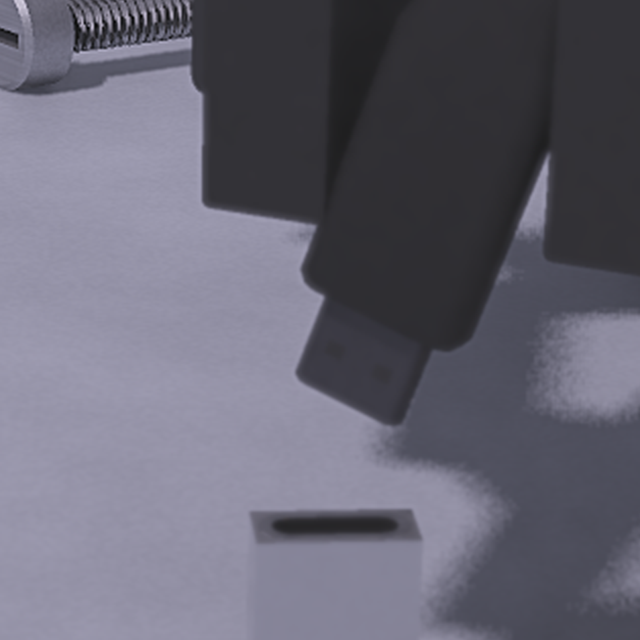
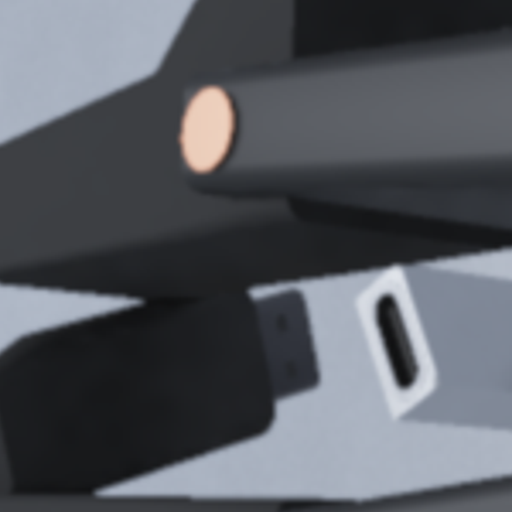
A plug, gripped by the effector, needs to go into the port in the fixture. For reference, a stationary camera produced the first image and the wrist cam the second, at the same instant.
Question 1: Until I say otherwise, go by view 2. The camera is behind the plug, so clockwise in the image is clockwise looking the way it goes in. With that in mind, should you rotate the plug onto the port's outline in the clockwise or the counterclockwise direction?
Rotate it in the counterclockwise direction.

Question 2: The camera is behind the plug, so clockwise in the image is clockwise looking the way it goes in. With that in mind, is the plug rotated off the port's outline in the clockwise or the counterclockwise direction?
It's rotated off in the clockwise direction.

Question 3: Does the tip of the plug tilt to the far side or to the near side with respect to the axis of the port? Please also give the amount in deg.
7° to the far side

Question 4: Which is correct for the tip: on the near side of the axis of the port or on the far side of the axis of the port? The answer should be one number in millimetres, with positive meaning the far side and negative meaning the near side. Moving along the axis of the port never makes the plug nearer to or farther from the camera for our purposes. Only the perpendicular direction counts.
0

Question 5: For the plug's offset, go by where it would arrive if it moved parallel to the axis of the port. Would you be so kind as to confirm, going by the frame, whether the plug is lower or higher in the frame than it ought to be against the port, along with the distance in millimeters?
Lower, 1 mm

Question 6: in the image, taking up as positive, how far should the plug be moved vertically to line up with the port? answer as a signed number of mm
+1 mm

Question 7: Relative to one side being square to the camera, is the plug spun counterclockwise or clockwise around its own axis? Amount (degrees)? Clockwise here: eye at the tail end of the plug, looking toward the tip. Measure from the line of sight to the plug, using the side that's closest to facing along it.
8° clockwise
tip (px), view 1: (347,399)
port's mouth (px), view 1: (335,525)
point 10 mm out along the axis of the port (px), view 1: (339,391)
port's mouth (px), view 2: (396,341)
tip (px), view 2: (304,338)
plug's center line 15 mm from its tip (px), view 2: (165,381)
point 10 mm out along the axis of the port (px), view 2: (301,329)
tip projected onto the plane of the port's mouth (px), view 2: (394,349)
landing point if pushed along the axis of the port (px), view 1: (343,528)

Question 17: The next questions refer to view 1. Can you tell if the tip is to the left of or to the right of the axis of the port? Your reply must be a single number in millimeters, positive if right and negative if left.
+1

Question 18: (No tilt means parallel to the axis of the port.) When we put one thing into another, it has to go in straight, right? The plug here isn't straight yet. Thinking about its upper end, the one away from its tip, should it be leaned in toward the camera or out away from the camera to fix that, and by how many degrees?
Out away from the camera, 2 degrees.

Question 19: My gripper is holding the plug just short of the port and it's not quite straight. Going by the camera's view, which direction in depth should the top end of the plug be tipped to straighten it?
Away from the camera
